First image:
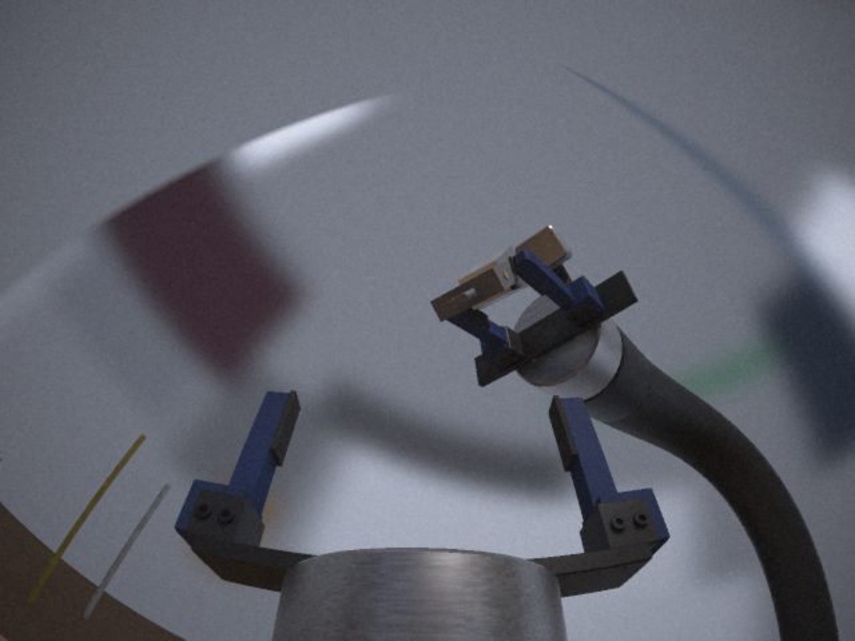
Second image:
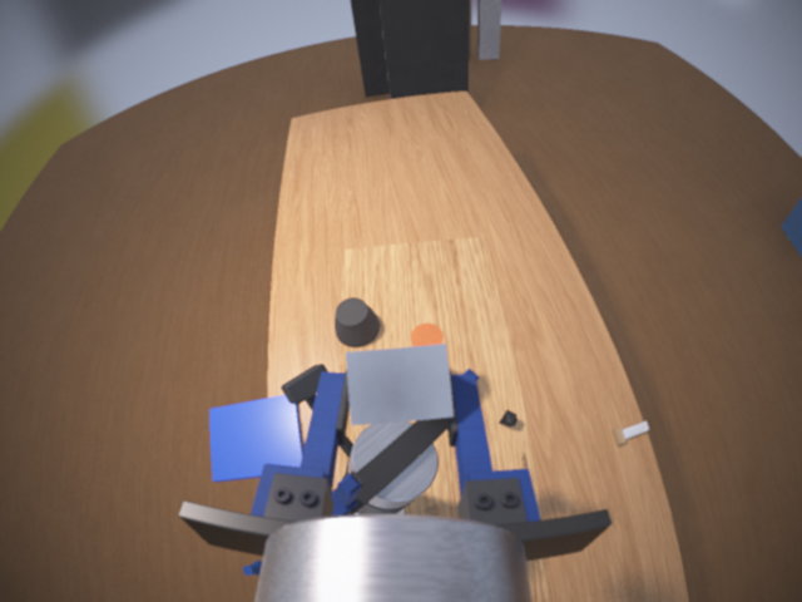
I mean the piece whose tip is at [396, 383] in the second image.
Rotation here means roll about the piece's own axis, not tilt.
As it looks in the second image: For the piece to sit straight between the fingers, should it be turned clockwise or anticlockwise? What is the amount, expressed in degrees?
clockwise, 6.1°
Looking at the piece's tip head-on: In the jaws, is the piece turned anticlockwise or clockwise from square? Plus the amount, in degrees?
clockwise, 6.1°
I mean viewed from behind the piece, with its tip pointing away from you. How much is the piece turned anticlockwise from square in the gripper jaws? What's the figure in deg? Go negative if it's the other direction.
6.1
